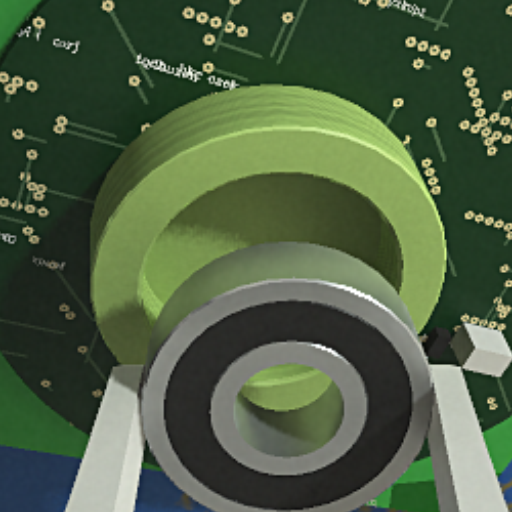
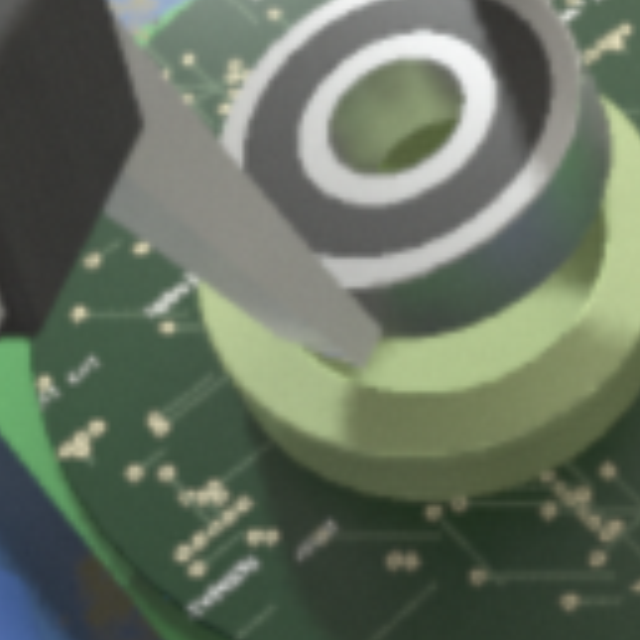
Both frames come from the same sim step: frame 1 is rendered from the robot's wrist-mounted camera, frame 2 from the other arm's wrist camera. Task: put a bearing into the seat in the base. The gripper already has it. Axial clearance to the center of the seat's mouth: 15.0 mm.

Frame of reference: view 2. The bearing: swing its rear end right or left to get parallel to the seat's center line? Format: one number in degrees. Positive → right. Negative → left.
+12
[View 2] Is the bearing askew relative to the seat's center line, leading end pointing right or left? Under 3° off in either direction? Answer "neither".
Right
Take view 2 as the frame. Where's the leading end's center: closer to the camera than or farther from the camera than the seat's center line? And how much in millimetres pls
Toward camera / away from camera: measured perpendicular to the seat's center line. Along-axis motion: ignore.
2.3 mm closer
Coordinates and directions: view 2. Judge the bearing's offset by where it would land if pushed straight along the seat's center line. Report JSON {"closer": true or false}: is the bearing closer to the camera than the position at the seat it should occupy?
{"closer": true}
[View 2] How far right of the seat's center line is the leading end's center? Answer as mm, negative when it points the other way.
+1.8
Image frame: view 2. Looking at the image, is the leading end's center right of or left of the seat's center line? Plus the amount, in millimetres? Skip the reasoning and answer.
1.8 mm right
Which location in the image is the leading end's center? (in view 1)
x=283, y=367
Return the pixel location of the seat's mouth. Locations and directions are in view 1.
x=272, y=288
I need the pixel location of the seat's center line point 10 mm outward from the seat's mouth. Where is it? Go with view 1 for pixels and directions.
x=282, y=329
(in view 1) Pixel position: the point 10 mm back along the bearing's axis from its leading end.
x=288, y=404
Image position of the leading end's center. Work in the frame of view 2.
x=438, y=176
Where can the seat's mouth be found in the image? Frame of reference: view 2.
x=437, y=234
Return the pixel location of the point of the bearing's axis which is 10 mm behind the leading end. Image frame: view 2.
x=402, y=124
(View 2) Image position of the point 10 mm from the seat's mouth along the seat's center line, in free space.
x=424, y=188
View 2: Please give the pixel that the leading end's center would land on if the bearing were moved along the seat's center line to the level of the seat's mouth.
x=456, y=246
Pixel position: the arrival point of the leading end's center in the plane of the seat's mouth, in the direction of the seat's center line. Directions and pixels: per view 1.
x=268, y=302
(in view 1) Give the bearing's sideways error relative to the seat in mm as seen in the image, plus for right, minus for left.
-1.1 mm
